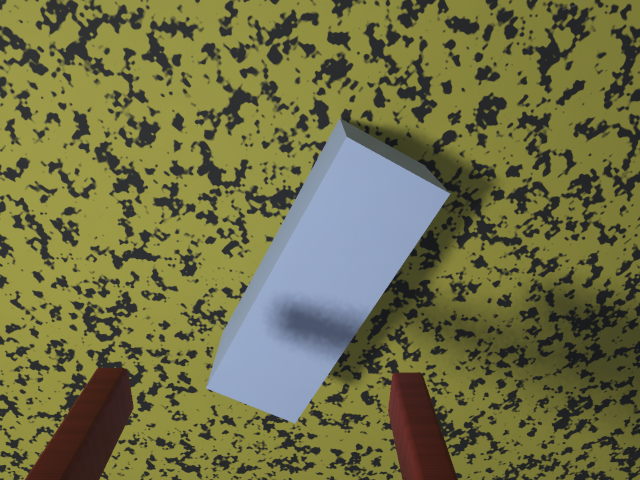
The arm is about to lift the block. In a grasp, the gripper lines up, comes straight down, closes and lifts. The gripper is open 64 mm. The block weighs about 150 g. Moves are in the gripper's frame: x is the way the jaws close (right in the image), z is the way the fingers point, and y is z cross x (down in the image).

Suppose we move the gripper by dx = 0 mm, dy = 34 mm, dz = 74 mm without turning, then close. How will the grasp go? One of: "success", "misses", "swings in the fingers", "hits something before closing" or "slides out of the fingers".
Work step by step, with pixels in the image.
Open fingertips: (204, 332) and (355, 334)
Their height above the table: 17 mm
Way in: clear.
The fingers overlap it by 21 mm from their tips.
Width at the pads: 49 mm
Once gripped, the pads press on it head-on.
Weight: about 150 g
Center of mass: (316, 275), 33 mm horizontally from the middle of where it's gripped
The pads can hold that.
Answer: success

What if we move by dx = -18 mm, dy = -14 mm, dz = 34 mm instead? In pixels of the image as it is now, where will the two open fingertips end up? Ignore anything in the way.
(103, 274) and (316, 279)

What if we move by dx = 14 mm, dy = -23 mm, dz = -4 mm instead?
(175, 318) and (461, 323)
